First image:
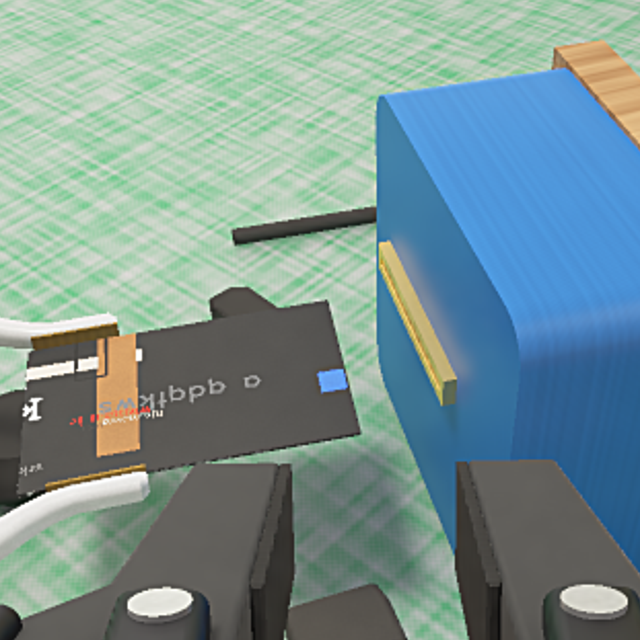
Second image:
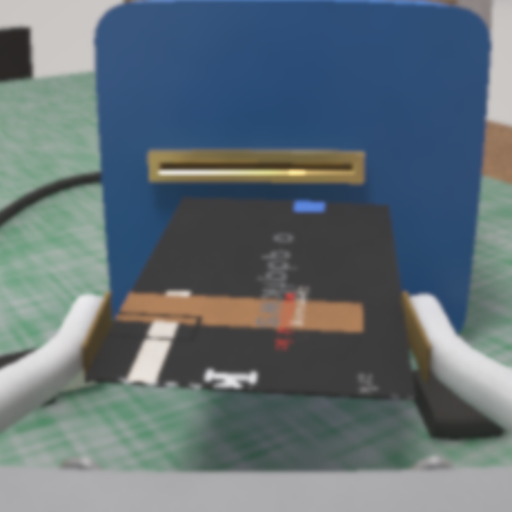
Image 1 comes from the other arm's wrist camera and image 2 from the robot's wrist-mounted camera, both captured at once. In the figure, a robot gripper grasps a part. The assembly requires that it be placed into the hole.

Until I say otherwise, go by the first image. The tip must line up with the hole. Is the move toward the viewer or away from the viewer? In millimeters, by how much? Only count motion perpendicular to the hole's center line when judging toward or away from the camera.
3 mm away
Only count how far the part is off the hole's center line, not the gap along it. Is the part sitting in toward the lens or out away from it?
in
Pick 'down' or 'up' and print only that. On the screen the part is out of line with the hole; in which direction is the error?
down
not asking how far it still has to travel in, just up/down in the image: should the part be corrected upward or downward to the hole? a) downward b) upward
b
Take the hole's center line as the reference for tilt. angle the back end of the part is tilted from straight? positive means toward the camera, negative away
-5.7°
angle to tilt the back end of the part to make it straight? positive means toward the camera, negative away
+5.7°
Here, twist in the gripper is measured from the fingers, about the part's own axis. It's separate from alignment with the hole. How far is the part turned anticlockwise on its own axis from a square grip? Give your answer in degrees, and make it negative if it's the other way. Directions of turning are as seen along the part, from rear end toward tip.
0.3
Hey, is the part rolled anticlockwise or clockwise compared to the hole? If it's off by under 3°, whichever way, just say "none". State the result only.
none
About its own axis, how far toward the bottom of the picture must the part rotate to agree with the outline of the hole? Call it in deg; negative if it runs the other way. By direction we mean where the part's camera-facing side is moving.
0.0
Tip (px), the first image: (343,362)
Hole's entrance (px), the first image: (408,319)
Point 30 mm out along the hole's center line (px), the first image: (300,338)
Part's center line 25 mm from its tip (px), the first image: (251,379)
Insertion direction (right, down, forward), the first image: [0.97, -0.18, 0.15]
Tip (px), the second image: (285,201)
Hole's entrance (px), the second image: (255,167)
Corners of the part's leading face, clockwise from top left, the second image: (188,197), (383,204), (383,207), (188,200)
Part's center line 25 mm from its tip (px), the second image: (277,239)
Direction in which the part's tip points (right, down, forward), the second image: [0.11, -0.46, 0.88]
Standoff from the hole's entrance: 20 mm
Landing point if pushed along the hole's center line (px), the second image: (284,181)
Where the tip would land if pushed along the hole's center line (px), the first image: (416,349)
